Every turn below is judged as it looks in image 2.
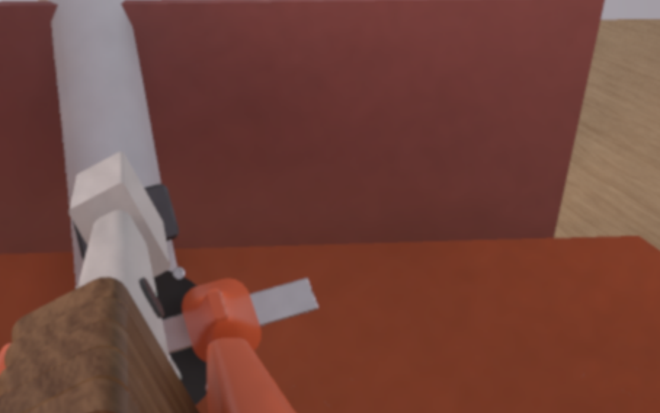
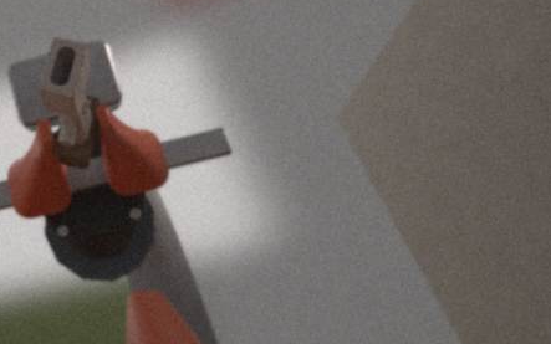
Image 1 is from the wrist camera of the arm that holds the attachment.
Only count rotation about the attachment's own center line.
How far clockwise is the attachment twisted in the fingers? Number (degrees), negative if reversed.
28

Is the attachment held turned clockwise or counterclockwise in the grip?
clockwise
